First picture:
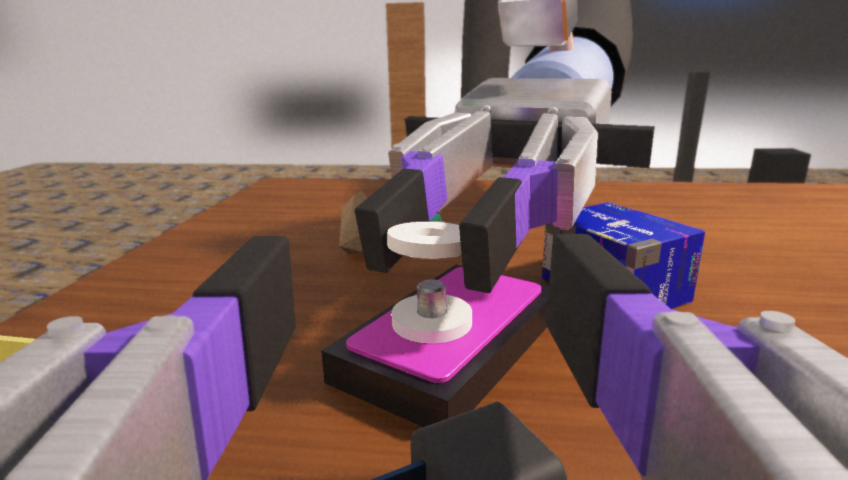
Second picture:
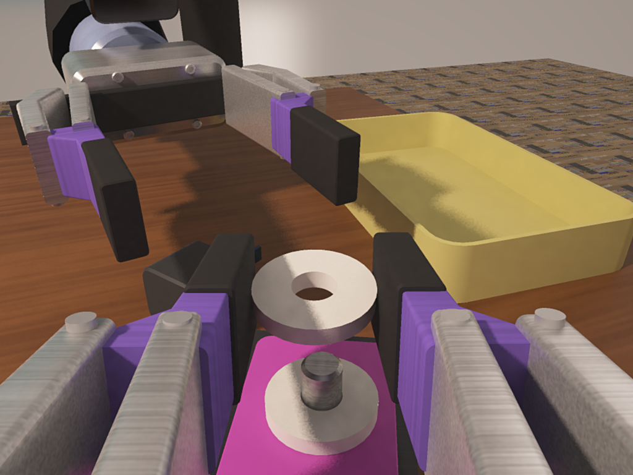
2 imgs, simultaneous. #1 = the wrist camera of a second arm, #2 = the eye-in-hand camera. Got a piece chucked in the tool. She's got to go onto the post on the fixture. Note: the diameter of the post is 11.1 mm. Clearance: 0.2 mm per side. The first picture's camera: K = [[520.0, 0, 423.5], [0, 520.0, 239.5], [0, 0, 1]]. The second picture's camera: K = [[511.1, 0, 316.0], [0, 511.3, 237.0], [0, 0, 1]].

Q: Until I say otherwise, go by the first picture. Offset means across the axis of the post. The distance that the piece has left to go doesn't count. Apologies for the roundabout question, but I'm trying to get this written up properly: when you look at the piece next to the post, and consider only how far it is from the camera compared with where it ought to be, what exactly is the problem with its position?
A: It's too close to the camera
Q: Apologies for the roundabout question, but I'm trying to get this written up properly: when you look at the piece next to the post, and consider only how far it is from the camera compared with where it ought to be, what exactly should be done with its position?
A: Move it farther from the camera
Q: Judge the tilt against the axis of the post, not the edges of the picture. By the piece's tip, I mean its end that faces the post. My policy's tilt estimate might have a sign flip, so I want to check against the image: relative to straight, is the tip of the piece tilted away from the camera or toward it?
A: The tip is tilted toward the camera.
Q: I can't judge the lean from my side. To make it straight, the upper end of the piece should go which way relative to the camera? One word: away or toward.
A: toward
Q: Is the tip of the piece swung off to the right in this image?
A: No.
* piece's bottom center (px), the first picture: (430, 246)
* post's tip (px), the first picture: (431, 284)
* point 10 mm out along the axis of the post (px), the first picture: (431, 259)
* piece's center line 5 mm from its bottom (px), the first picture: (431, 232)
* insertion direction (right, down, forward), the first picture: [0.02, 0.94, 0.34]
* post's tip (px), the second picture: (321, 363)
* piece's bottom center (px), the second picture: (314, 301)
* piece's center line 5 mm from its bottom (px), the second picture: (314, 286)
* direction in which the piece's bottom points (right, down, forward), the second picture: [0.00, 0.83, 0.55]
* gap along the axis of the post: 17.1 mm
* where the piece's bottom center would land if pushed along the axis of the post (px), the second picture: (314, 353)
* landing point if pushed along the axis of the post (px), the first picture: (431, 289)
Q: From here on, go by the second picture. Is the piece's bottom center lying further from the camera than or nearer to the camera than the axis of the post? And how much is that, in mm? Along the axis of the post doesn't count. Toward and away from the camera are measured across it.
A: 3.8 mm further
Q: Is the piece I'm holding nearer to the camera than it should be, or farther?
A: It's farther than it should be.
